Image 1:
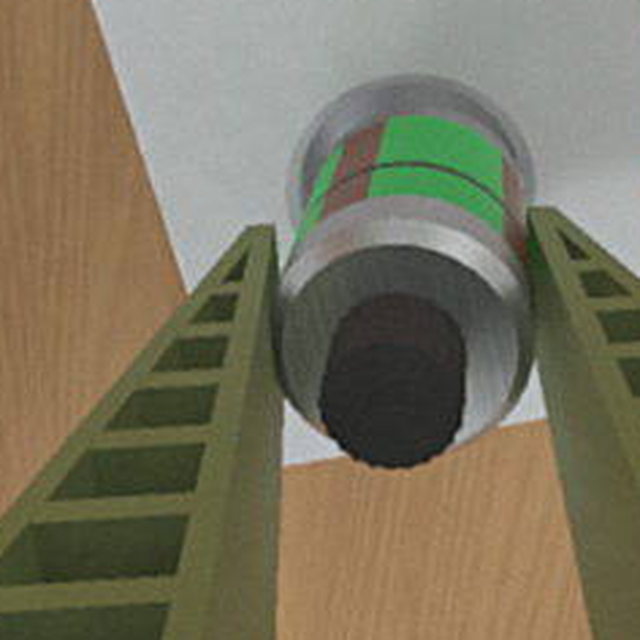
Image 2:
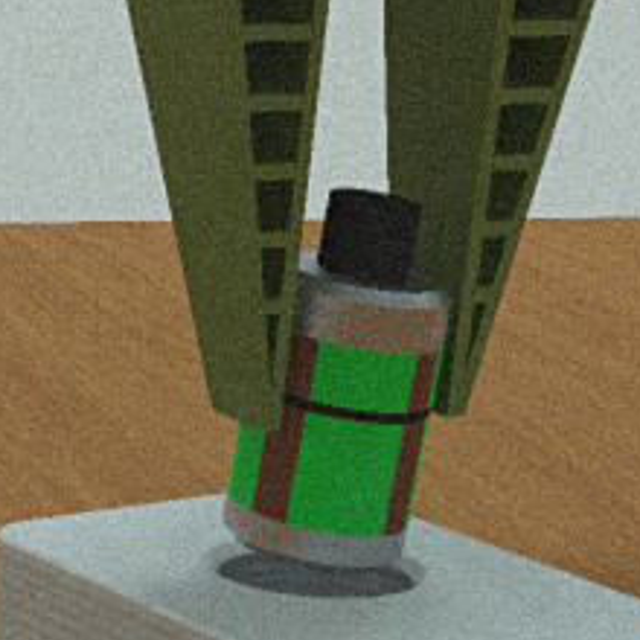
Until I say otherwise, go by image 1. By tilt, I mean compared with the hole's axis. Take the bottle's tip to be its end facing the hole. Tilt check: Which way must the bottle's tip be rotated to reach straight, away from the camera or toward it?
The tip must be rotated 6° toward the camera.

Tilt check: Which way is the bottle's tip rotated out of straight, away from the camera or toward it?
The tip is rotated 6° away from the camera.

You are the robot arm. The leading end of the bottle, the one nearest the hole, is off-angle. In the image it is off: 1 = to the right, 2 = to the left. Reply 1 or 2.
1

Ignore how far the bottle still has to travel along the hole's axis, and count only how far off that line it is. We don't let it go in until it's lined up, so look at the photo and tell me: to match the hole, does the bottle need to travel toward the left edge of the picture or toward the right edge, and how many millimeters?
Toward the left edge, 1.3 mm

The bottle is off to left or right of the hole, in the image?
Right

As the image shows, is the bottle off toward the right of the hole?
Yes
